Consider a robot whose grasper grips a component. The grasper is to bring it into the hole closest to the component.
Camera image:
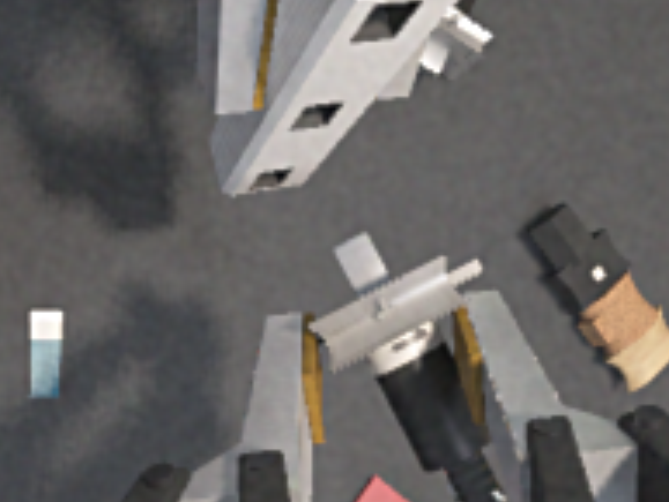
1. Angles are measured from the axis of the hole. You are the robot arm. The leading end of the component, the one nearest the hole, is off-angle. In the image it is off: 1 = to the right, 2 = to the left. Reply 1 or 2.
2
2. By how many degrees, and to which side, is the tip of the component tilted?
13° to the left
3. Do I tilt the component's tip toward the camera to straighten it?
No.
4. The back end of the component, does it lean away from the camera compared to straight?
Yes
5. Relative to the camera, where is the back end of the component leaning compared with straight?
Away from the camera
